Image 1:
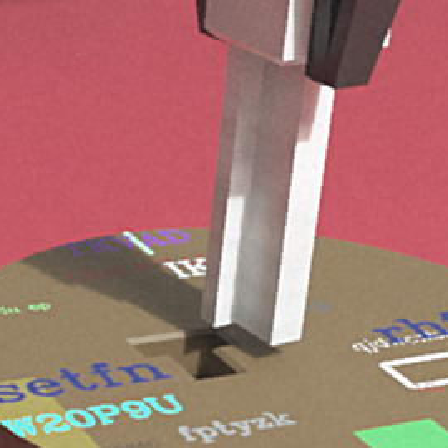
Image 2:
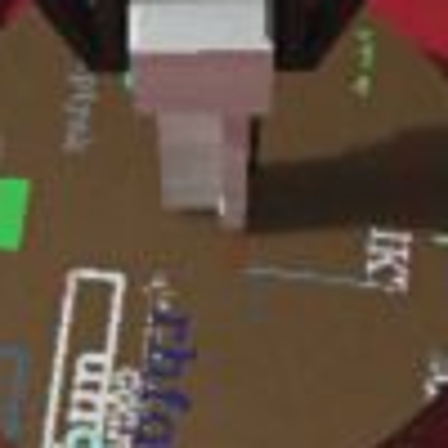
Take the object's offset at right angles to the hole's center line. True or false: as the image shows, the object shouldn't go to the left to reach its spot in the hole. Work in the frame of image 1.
False
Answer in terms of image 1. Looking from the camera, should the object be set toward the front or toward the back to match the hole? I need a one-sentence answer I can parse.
It should be set toward the front.
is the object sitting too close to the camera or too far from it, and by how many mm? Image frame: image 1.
too far from the camera, 4.0 mm
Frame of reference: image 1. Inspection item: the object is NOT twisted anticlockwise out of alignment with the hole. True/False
False
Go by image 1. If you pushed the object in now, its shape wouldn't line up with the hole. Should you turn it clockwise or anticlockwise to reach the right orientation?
Turn it clockwise.
